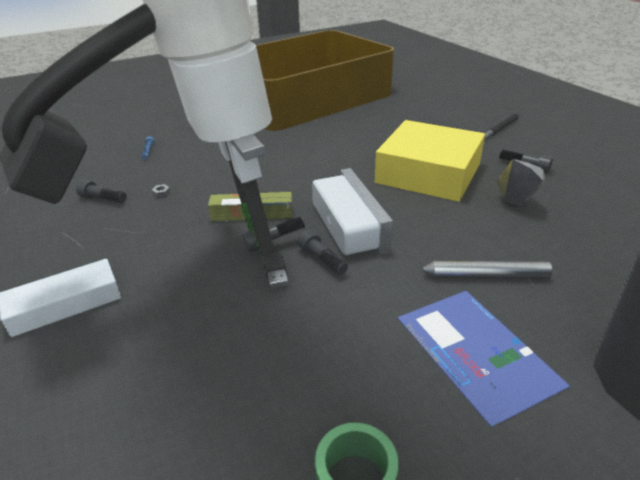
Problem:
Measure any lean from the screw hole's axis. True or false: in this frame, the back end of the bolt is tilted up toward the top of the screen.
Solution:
False
